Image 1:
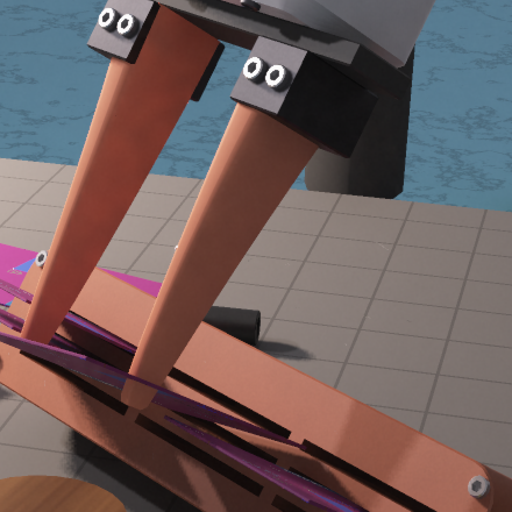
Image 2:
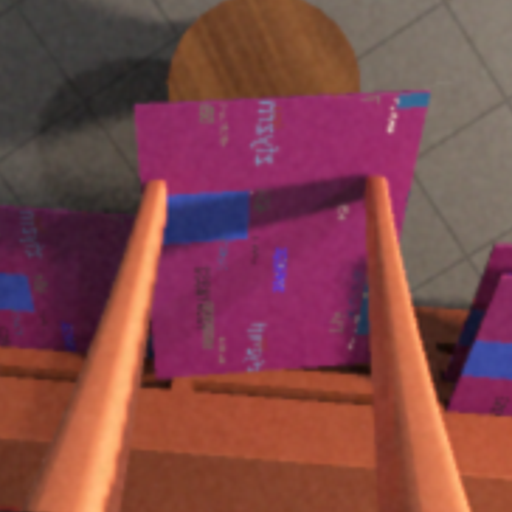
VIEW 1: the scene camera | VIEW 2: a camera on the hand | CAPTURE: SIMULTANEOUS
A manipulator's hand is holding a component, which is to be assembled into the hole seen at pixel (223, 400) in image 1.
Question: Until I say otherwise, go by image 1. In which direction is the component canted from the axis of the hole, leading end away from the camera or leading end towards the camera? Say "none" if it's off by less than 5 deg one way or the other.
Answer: none

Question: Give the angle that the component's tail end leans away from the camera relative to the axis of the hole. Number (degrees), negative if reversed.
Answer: -1.4
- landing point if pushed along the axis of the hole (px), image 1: (239, 429)
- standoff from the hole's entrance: 2 mm

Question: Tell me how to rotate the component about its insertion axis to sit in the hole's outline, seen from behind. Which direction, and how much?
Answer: Clockwise, 9.4 degrees

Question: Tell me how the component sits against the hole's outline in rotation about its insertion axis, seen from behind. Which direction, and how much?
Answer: Counterclockwise, 9.4 degrees
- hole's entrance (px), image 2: (307, 394)

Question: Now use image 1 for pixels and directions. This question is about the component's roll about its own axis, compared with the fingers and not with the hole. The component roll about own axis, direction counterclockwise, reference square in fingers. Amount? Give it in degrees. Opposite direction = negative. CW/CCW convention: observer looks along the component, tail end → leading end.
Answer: 9.4
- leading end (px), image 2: (266, 369)
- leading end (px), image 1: (234, 426)
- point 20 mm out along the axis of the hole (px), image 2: (315, 349)

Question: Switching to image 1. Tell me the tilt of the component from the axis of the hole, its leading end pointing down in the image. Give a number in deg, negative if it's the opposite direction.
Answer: -1.8

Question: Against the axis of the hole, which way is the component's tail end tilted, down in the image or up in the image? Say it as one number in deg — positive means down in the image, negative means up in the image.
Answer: 1.8
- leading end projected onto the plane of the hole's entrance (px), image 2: (265, 374)
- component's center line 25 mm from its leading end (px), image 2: (270, 306)
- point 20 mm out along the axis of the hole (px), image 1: (177, 378)
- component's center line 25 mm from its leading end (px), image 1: (175, 403)

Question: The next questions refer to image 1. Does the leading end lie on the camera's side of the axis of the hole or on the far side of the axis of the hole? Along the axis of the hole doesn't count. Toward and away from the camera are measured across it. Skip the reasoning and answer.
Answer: camera's side

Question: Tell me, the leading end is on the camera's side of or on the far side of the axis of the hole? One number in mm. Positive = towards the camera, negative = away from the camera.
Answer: 10
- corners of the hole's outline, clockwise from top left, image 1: (165, 361), (291, 431), (286, 442), (160, 371)
